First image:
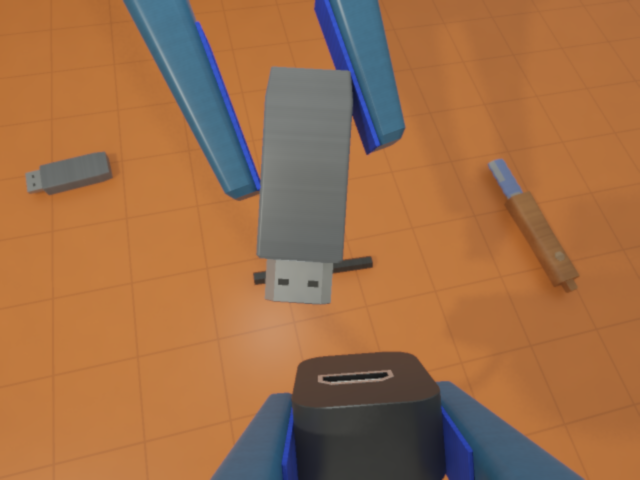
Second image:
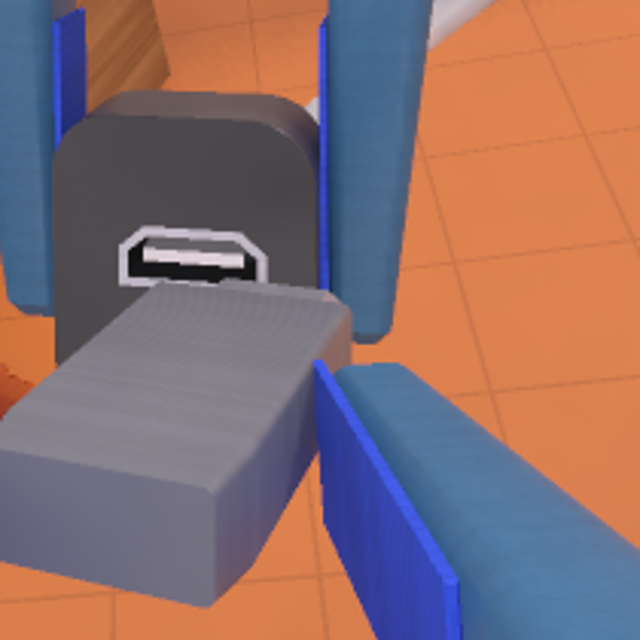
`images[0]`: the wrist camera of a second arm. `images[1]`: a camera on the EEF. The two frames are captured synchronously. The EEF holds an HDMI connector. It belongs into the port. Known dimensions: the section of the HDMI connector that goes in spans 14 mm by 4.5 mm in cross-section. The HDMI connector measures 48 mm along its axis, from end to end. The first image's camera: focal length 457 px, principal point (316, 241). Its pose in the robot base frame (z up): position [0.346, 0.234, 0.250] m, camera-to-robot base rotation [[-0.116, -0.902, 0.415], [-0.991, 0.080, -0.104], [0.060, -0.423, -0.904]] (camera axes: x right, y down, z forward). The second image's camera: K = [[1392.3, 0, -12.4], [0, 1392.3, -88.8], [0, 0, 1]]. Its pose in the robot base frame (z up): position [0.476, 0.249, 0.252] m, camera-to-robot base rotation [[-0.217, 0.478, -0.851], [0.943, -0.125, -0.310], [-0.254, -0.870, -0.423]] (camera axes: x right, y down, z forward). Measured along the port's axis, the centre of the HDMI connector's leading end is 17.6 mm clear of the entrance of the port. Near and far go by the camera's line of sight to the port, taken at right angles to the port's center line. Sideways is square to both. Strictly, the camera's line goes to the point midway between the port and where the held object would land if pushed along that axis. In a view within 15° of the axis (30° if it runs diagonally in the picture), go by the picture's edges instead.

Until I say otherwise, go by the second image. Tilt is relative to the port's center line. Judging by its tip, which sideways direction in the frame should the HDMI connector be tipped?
Left
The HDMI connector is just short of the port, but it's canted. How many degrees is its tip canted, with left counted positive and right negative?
-8°
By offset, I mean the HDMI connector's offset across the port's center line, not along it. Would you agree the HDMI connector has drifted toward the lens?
Yes
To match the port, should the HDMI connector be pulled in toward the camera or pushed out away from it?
Pushed out
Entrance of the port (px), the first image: (355, 377)
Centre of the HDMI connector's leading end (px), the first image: (297, 301)
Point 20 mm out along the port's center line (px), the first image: (348, 285)
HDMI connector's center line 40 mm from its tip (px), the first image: (308, 111)
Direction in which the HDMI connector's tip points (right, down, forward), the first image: [-0.06, 1.00, 0.04]
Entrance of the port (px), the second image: (191, 259)
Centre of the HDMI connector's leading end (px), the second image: (277, 306)
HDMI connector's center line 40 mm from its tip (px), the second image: (133, 476)
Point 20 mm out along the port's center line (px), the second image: (157, 321)
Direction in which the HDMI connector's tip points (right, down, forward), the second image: [0.44, -0.04, 0.90]
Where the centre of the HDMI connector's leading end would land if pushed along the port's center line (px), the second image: (294, 253)
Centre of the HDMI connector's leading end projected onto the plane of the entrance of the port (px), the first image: (304, 383)
